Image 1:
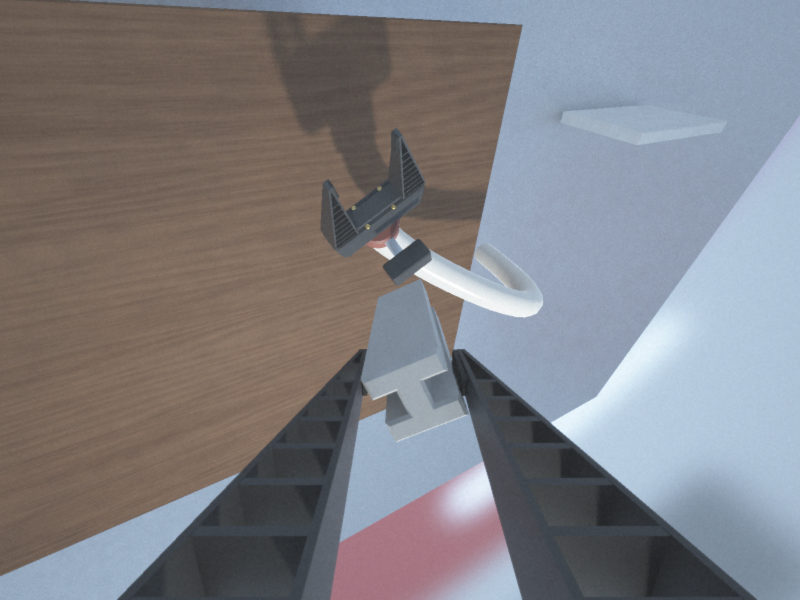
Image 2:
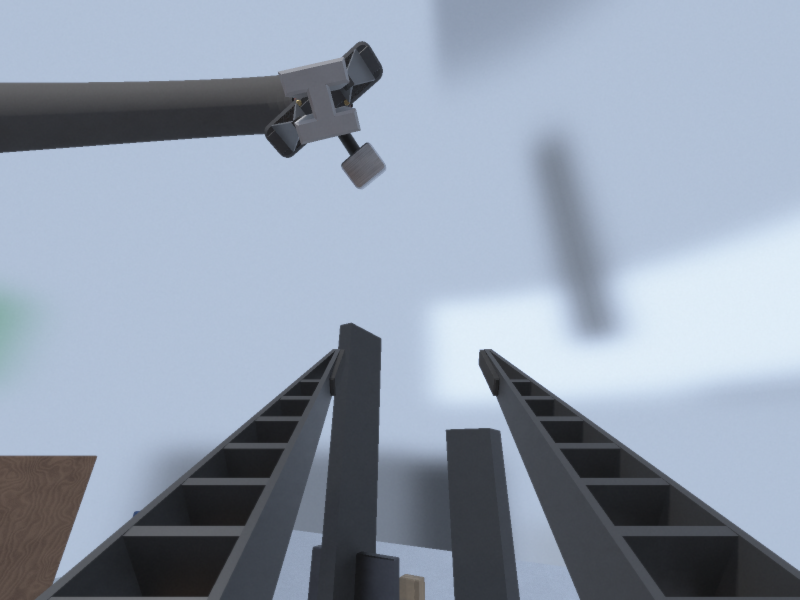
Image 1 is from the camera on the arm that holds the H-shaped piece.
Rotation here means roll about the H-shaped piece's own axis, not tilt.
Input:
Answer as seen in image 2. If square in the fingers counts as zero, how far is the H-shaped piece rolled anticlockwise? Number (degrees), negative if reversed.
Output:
-25

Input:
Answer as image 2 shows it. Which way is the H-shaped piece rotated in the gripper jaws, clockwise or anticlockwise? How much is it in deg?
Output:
25 degrees clockwise

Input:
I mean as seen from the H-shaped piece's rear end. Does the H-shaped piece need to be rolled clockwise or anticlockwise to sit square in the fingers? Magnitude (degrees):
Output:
25 degrees clockwise
